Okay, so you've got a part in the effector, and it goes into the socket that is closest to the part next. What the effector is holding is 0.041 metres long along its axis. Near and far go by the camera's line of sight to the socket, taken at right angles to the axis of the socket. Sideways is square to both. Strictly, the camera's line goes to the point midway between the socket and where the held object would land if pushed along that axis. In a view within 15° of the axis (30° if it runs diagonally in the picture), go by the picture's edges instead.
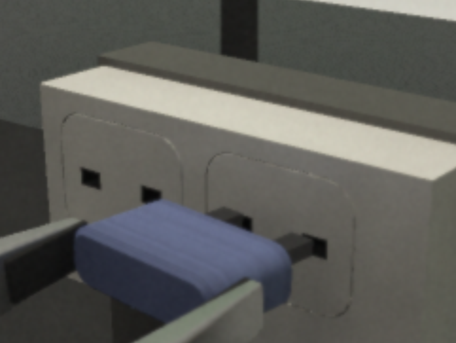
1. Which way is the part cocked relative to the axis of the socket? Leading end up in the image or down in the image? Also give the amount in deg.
3 degrees down
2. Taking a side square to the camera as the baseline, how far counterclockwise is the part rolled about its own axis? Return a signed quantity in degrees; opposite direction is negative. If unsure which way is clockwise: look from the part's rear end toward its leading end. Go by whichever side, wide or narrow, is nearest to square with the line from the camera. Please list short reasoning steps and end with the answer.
Across its leading end, its midline runs from (268, 237) to (268, 222)
Square to the camera, that would run from (271, 237) to (265, 221)
So it's rolled about 33° clockwise
So: -33
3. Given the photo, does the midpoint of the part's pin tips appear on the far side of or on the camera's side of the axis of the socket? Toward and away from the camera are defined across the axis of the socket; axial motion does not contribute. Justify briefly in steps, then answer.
Leading end at (268, 229), socket at (276, 234)
Gap along the axis ≈ 3.4 mm
Pushed straight in, it lands at (276, 225)
Its miss has a component of 4.7 px towards the camera
Scale that way ≈ 3.12 px/mm
Offset = 4.7 / 3.12 = 1.5 mm
So: Camera's side
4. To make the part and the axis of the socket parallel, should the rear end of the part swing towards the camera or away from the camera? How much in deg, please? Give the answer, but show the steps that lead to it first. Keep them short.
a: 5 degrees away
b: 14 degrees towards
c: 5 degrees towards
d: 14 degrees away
If it were straight, the part would be seen about 42° from end-on
It's seen about 47° from end-on
Its rear end leans 47 - 42 = 5° away from the camera, so its leading end points towards the camera
So: c
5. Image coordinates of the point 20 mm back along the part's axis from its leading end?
(207, 254)
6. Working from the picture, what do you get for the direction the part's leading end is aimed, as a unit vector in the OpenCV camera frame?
[0.66, -0.29, 0.69]
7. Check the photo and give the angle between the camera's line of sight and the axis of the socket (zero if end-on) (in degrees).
42
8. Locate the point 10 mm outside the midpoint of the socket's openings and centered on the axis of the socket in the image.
(250, 248)
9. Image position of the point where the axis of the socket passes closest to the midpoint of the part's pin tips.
(267, 239)
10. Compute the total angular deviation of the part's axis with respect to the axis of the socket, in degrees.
6
